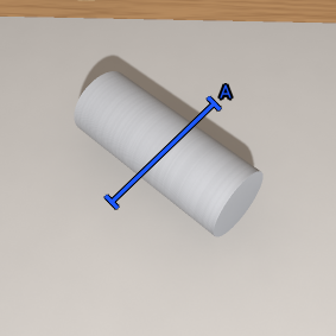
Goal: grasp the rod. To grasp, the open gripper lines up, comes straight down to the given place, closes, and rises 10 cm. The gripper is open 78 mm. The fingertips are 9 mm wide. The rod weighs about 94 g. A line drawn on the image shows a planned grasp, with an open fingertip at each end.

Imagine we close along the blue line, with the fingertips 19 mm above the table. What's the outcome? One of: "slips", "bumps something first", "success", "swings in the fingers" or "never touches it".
success
